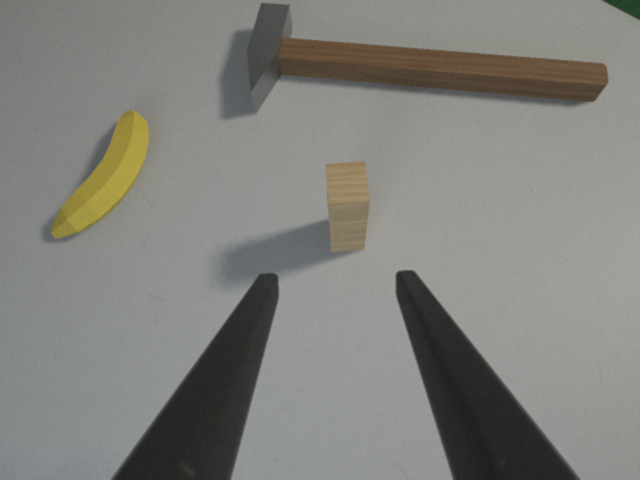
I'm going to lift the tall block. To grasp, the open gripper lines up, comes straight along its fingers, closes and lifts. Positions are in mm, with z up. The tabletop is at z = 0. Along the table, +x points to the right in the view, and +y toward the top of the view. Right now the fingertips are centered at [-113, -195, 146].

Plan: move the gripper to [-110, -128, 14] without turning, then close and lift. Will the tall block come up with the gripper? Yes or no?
No

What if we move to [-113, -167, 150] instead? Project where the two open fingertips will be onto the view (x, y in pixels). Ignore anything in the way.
[280, 207] and [391, 204]

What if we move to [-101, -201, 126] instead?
[317, 320] and [423, 318]

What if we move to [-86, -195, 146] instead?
[357, 284] and [475, 282]

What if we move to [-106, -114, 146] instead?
[303, 96] and [399, 93]

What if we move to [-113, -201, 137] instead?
[281, 311] and [393, 309]

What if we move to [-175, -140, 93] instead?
[172, 217] and [249, 215]

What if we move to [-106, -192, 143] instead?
[298, 281] and [412, 278]

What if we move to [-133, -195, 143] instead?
[220, 289] and [333, 287]
